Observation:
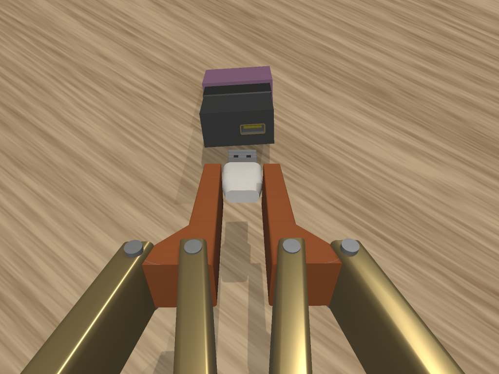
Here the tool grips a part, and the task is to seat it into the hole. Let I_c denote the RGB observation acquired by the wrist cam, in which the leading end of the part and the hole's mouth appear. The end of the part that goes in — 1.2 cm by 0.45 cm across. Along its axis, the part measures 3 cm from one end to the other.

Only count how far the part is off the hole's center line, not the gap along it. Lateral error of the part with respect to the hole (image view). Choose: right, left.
Left

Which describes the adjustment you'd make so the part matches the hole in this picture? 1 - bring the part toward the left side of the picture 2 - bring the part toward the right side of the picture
2

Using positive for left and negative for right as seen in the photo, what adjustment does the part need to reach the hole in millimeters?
-5.3 mm

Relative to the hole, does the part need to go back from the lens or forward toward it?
Back from the lens, 6.8 mm.
